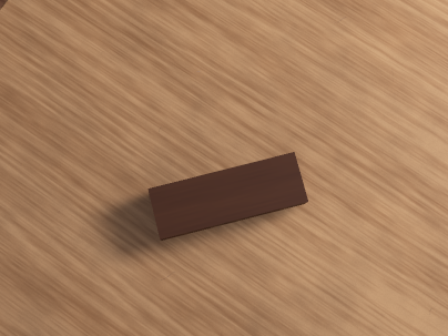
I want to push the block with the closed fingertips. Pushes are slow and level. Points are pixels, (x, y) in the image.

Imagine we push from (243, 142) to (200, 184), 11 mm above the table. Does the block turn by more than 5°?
Yes.
